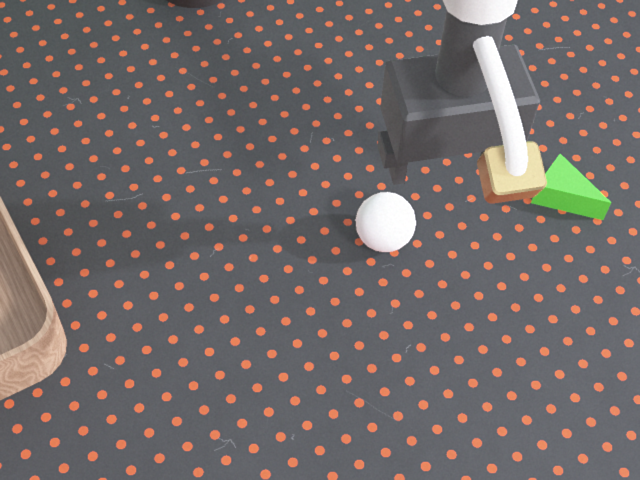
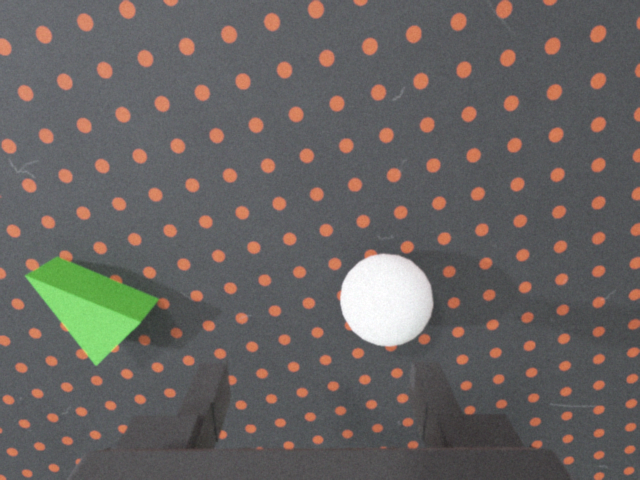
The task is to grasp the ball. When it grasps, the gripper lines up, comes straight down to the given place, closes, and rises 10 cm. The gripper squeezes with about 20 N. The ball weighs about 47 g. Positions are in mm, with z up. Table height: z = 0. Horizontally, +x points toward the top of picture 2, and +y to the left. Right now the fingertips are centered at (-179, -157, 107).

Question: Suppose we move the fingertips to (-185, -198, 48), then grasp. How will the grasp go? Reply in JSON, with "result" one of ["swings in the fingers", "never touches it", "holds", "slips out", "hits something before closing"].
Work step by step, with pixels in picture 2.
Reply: Open fingertips: (332, 312) and (461, 311)
Their height above the table: 48 mm
Way in: clear.
The fingers overlap it by 5 mm from their tips.
They meet a corner or a slope.
That's too steep for friction to hold.
Answer: {"result": "slips out"}
